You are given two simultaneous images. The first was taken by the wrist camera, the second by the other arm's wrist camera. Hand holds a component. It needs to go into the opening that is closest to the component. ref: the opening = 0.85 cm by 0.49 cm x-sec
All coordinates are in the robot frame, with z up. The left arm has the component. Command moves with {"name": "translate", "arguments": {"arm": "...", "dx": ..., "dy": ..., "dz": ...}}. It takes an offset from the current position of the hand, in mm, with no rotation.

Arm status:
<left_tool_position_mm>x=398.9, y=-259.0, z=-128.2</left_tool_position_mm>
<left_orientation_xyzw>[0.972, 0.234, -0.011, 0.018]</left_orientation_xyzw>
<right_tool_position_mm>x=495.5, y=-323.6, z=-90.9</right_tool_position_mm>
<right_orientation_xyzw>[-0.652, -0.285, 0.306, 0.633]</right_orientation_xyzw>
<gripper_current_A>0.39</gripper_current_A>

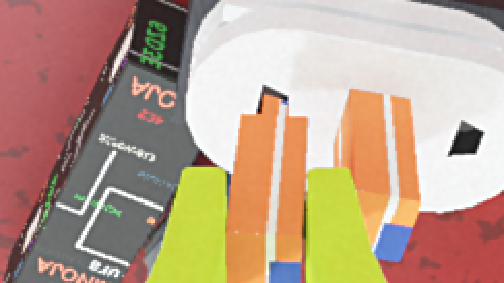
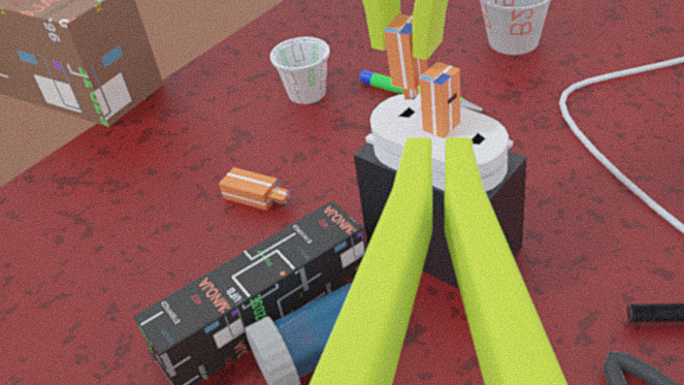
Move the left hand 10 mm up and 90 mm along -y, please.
{"name": "translate", "arguments": {"arm": "left", "dx": 0.0, "dy": -90.0, "dz": 10.0}}
